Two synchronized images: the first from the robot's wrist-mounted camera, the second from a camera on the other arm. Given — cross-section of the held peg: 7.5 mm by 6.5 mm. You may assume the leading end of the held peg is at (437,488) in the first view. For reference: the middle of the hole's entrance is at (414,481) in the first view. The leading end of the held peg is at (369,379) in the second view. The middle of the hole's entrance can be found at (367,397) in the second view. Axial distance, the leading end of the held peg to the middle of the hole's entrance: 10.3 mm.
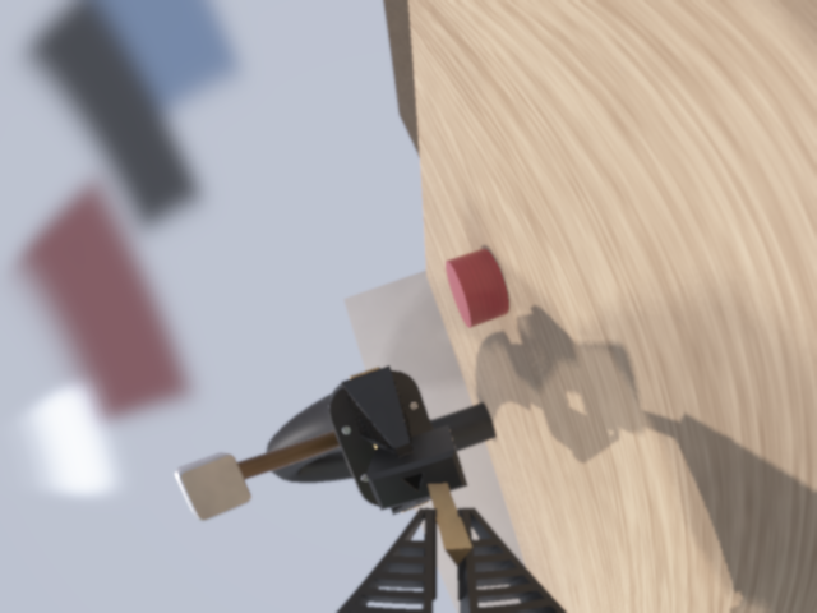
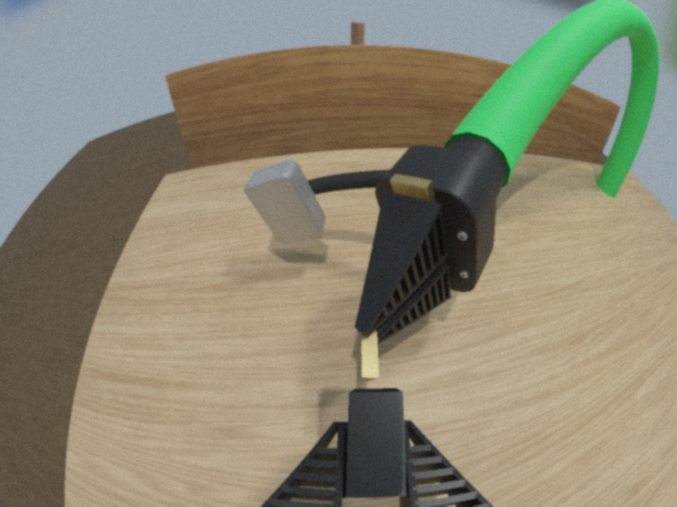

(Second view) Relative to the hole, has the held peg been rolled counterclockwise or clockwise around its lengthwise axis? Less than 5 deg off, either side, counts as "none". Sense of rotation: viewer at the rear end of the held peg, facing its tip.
Clockwise
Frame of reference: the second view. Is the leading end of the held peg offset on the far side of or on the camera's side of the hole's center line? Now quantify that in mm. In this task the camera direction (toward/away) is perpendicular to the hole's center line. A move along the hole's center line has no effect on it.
Far side, 9.1 mm
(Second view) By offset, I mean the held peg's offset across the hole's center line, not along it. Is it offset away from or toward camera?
Away
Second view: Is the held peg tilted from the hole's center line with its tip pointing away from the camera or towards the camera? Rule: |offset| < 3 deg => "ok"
Towards
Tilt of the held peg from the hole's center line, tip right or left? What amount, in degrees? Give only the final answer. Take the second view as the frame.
Right, 1 deg
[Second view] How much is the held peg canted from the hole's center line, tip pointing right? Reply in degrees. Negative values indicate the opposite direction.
1
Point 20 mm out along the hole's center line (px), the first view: (413,503)
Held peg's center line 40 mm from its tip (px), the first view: (454,544)
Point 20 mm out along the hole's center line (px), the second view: (367,352)
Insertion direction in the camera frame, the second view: [-0.03, 0.76, -0.65]
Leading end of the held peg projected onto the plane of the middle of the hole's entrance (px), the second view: (369,400)
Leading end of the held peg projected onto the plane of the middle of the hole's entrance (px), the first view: (436,478)
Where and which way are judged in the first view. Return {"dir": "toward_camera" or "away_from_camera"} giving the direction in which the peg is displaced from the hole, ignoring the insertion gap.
{"dir": "toward_camera"}
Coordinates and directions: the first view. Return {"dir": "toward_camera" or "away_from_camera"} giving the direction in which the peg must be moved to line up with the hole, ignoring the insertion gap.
{"dir": "away_from_camera"}
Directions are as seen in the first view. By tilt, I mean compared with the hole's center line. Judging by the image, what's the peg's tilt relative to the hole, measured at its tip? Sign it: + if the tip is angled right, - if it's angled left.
-5°
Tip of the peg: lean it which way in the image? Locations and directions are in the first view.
Right
